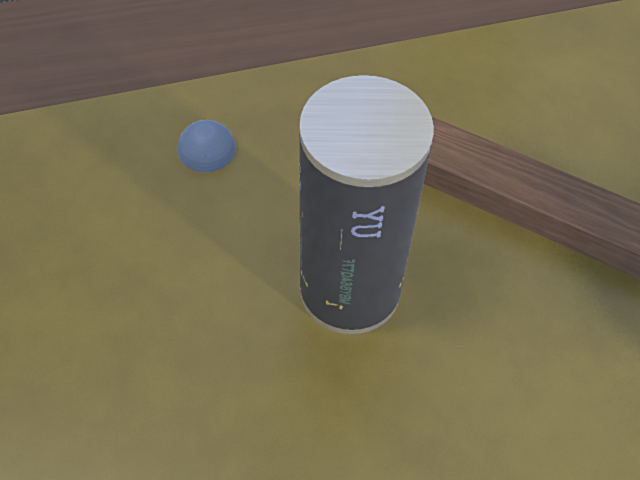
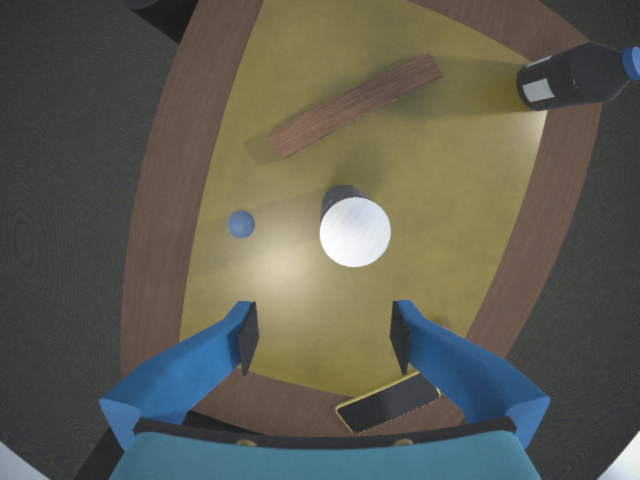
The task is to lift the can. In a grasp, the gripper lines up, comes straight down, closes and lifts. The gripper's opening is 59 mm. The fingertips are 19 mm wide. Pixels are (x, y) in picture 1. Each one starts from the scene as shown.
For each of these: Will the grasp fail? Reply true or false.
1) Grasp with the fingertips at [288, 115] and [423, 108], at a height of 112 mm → true
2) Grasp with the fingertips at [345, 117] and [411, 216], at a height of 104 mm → false
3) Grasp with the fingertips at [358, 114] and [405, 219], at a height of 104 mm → false
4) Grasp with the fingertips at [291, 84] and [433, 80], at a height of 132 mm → true
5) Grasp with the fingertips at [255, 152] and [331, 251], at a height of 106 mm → true
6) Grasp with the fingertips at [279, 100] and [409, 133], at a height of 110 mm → true
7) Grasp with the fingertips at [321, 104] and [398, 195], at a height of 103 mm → true
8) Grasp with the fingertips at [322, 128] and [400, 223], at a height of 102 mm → false
